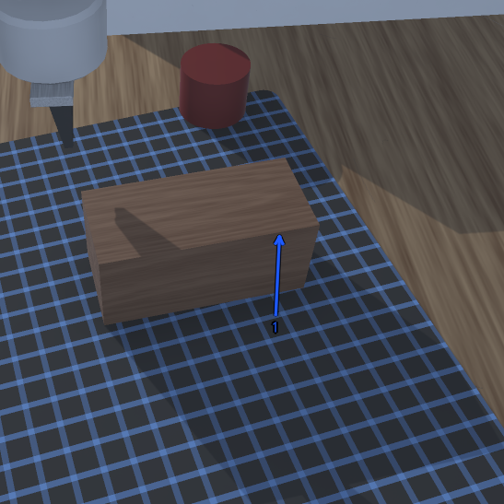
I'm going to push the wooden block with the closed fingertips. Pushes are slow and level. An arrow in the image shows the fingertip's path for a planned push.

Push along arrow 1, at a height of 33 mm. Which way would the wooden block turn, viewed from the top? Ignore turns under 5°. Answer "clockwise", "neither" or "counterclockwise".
counterclockwise
